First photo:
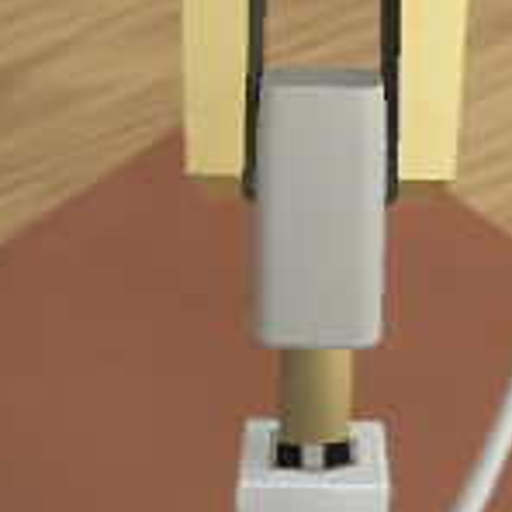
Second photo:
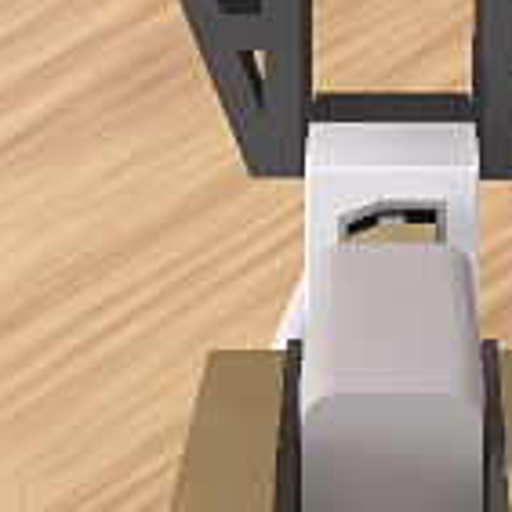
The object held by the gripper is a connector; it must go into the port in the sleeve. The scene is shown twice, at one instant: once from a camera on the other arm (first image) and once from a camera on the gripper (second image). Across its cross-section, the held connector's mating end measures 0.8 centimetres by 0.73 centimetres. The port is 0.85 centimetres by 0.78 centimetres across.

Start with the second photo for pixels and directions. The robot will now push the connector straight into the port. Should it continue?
Yes. It's lined up and straight, so slide it straight in.
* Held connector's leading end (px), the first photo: (314, 430)
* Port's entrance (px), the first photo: (313, 450)
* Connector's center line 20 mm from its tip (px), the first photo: (318, 253)
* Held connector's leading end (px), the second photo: (392, 267)
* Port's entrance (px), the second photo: (392, 256)
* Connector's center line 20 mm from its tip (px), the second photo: (392, 368)
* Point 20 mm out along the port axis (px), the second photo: (392, 353)
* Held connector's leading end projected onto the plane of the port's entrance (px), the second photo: (392, 256)
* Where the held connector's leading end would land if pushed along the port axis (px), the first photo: (313, 450)
